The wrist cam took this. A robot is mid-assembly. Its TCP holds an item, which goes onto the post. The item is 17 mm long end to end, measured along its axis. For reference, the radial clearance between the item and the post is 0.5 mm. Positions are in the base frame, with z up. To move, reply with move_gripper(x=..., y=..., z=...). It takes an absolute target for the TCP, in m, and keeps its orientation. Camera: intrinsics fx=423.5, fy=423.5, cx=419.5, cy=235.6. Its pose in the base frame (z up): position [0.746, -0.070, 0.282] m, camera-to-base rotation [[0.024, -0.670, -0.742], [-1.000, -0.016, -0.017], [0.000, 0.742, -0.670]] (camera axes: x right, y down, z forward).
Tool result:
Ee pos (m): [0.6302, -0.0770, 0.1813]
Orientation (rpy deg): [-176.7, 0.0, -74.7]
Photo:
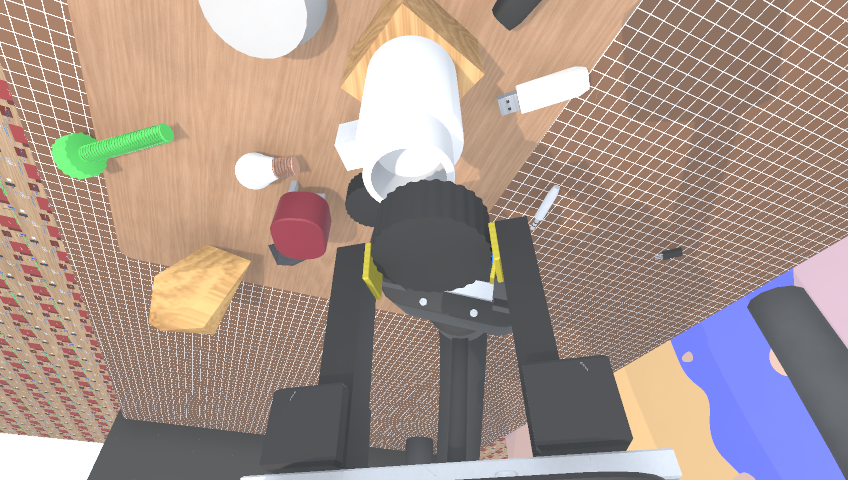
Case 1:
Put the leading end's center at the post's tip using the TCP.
move_gripper(x=0.6382, y=-0.0679, z=0.1667)
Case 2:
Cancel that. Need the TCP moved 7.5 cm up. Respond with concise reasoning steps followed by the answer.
Now at [0.6302, -0.0770, 0.1813]
Move by [0.0000, 0.0000, 0.0750]
x: 0.6302 + 0.0000 = 0.6302
y: -0.0770 + 0.0000 = -0.0770
z: 0.1813 + 0.0750 = 0.2563
So: move_gripper(x=0.6302, y=-0.0770, z=0.2563)
